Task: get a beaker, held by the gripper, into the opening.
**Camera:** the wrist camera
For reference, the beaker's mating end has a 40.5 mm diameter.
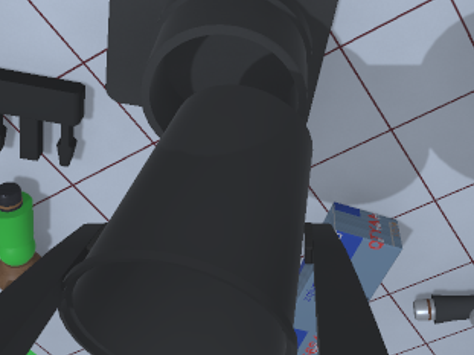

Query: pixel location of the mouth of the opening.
(224, 101)
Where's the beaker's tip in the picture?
(243, 141)
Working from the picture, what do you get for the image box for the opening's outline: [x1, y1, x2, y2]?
[149, 34, 298, 160]
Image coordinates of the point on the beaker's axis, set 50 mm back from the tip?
(192, 286)
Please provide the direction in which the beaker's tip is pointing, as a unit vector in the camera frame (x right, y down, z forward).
[0.17, -0.63, 0.76]
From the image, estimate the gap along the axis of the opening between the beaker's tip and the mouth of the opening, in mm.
17.4 mm
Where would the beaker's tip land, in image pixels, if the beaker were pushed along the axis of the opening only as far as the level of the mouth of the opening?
(247, 108)
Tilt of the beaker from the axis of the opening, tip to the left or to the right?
Right
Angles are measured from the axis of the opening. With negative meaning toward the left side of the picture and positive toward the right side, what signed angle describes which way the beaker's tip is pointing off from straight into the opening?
+8.2°
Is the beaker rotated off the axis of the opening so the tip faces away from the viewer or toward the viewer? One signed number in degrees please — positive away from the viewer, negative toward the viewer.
-8.6
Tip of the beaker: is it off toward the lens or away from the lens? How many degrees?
Toward the lens, 8.6°
